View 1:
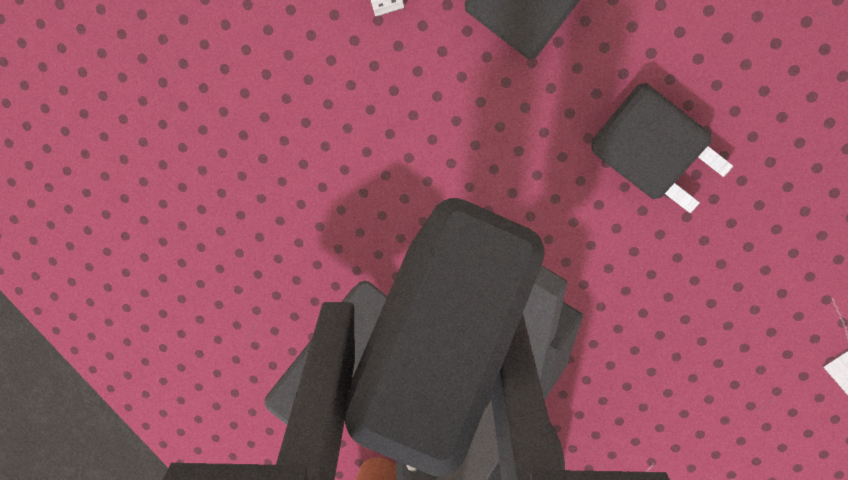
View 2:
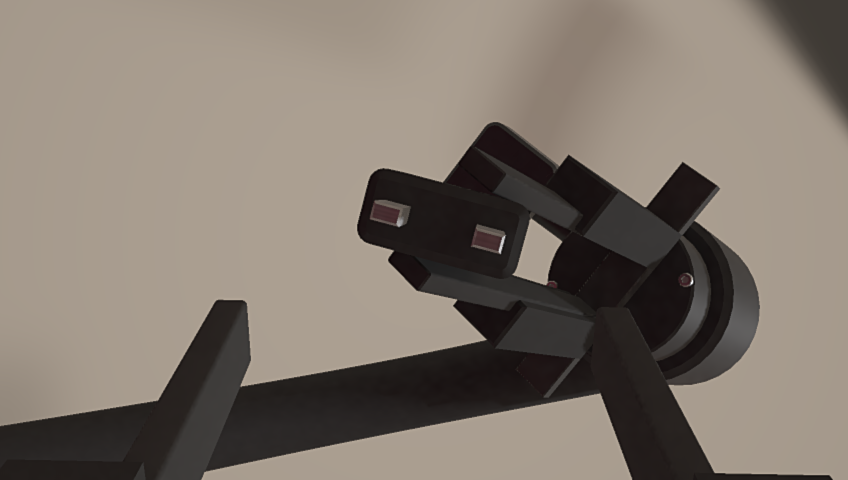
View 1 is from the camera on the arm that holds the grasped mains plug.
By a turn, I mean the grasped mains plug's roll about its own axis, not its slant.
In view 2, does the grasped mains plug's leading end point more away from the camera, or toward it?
Toward
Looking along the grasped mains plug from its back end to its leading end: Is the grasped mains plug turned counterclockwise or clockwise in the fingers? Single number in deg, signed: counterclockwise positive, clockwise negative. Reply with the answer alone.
-22
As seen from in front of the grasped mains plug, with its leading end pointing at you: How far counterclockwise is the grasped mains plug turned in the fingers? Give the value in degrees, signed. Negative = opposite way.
22
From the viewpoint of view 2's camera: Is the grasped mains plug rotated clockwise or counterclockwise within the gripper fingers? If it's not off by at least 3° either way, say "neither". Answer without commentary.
Counterclockwise
